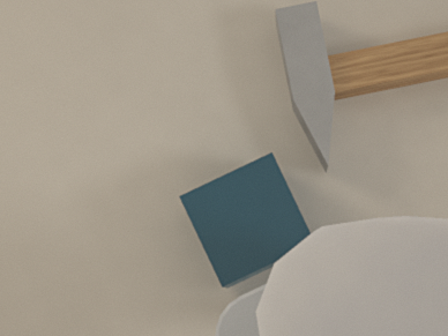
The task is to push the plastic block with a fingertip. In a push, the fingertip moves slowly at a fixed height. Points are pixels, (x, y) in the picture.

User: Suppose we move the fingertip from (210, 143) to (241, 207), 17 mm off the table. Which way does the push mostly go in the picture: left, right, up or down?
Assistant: down

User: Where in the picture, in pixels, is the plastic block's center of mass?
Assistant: (249, 223)

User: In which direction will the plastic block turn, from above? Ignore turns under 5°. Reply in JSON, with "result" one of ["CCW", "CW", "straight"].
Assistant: {"result": "straight"}
